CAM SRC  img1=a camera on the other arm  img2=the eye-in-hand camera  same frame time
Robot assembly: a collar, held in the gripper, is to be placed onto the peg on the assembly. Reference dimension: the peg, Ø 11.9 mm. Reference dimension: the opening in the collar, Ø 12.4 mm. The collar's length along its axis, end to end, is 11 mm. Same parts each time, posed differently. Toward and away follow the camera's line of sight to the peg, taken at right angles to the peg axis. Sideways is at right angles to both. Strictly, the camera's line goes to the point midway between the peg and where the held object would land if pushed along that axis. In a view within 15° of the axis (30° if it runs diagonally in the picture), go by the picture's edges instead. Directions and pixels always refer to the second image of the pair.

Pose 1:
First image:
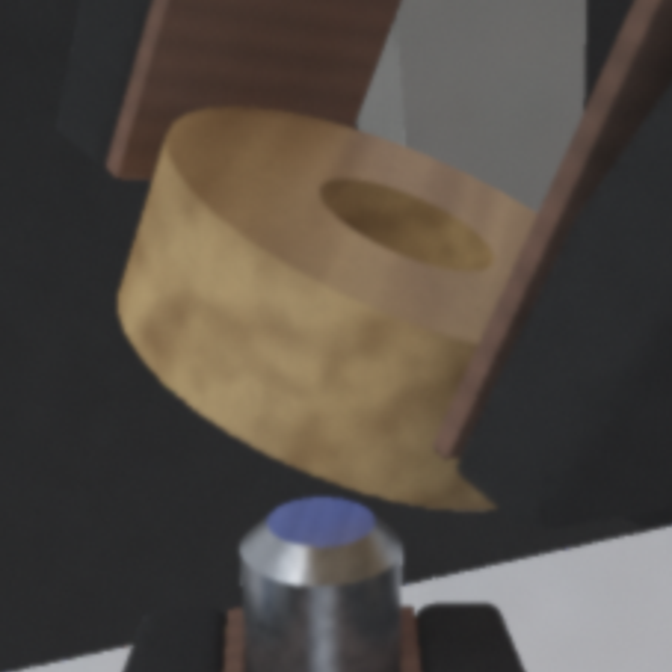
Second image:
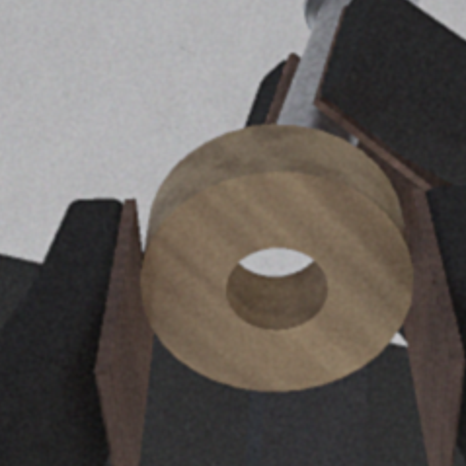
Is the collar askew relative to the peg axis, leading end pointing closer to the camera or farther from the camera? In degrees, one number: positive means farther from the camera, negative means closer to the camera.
18
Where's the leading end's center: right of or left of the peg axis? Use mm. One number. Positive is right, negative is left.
-0.8
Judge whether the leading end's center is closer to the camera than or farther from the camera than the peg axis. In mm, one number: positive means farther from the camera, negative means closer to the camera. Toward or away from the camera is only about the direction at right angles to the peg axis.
-2.4
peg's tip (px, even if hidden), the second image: (295,194)
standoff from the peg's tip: 10.4 mm

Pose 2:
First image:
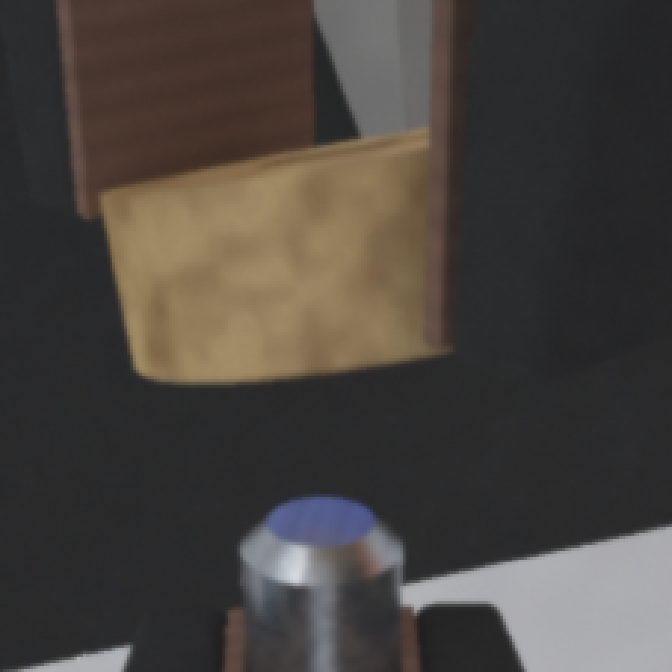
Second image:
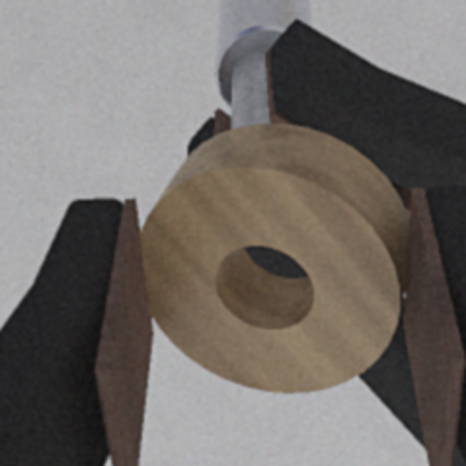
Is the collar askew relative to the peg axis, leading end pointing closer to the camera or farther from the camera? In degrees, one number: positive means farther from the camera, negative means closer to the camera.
2
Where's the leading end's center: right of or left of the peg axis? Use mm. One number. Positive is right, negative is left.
2.0
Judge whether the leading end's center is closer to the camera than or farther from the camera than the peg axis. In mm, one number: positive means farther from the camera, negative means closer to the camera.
-3.4
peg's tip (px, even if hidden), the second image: (270,202)
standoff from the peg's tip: 14.2 mm

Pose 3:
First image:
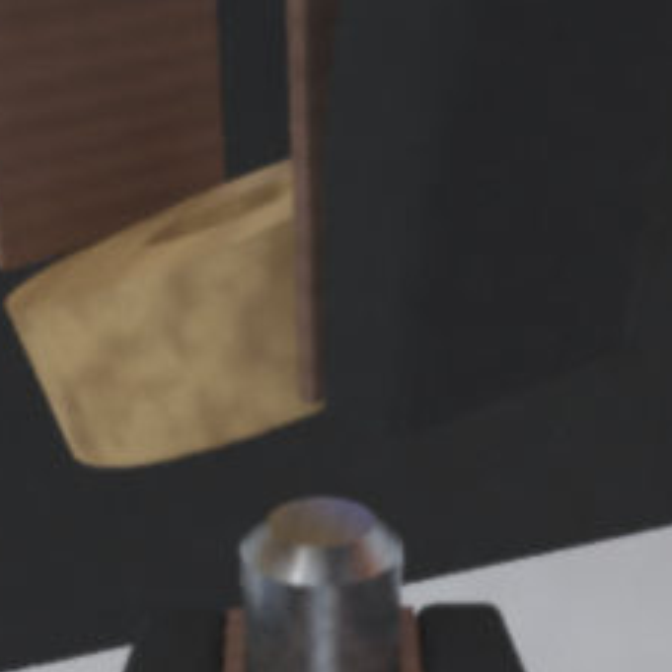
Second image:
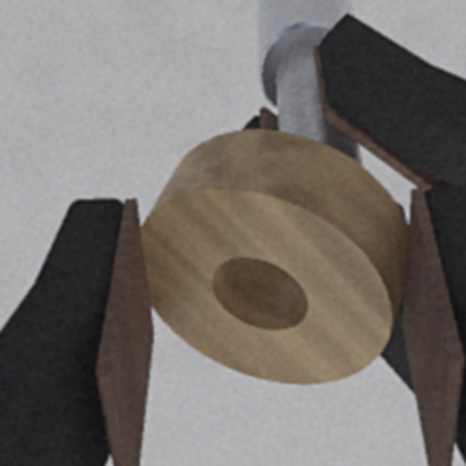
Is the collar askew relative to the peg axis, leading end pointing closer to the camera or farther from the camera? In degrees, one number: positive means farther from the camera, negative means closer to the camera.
-9
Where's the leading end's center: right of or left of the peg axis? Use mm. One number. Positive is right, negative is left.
-5.3
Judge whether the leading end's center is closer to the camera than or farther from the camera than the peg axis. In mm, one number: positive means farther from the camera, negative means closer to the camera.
-1.9
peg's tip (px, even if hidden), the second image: (325,201)
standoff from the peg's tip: 9.9 mm

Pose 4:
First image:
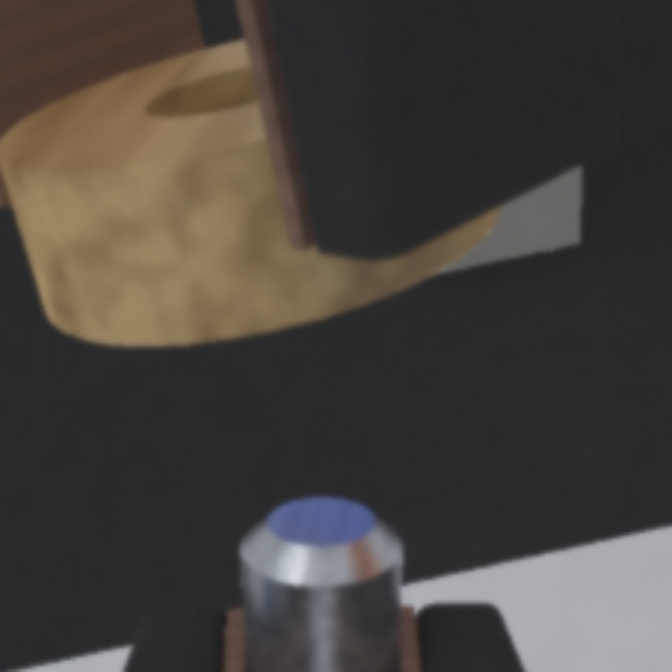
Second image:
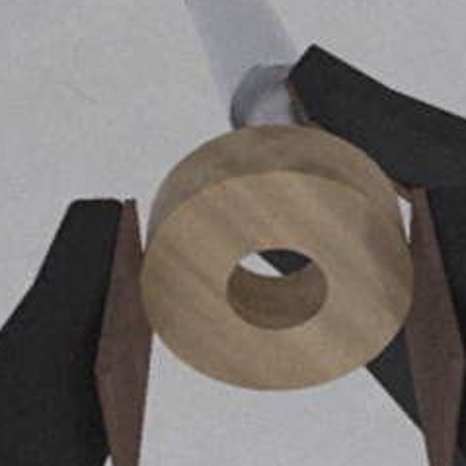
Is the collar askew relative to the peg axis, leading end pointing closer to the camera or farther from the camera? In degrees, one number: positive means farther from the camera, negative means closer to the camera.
-5
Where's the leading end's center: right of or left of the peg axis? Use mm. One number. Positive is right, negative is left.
-7.3
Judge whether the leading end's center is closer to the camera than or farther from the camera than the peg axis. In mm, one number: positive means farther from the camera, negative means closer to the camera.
-6.0
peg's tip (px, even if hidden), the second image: (318,202)
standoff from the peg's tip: 16.7 mm
